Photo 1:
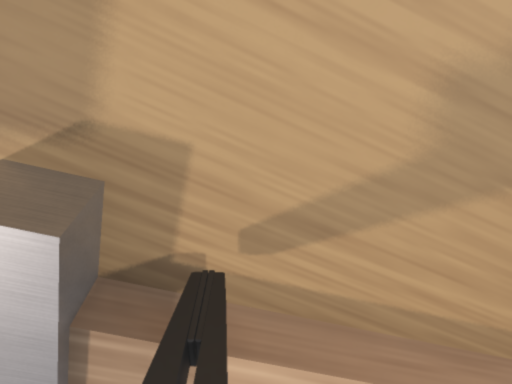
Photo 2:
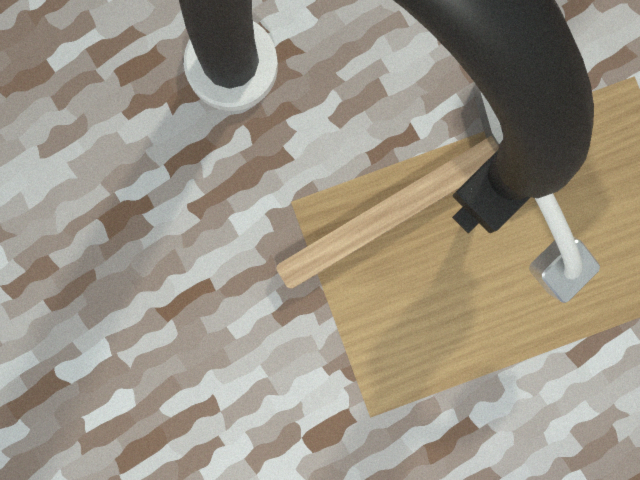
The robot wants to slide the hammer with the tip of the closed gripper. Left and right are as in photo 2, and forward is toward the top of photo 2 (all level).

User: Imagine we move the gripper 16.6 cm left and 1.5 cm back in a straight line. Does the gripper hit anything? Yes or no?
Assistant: Yes
